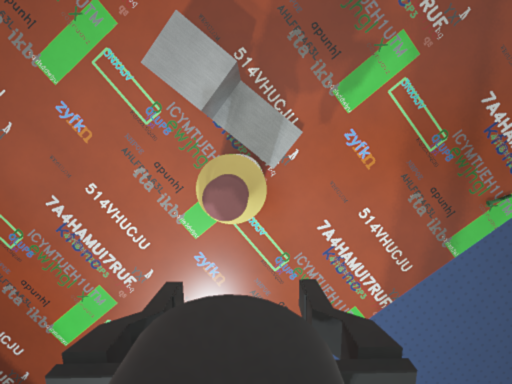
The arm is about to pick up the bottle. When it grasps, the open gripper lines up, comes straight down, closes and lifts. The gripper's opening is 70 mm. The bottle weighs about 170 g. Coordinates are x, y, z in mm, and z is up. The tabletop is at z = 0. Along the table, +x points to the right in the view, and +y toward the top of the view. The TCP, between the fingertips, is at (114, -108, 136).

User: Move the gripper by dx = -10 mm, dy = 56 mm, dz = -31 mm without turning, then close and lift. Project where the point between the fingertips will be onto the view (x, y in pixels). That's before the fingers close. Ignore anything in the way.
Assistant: (229, 193)

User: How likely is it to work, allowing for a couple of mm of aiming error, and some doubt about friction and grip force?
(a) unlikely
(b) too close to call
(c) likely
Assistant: c

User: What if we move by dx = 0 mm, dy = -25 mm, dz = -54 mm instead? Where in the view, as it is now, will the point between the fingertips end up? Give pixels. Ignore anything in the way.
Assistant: (245, 283)

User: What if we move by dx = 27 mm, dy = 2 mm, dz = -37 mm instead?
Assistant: (280, 262)

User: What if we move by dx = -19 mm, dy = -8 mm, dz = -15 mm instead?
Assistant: (214, 291)
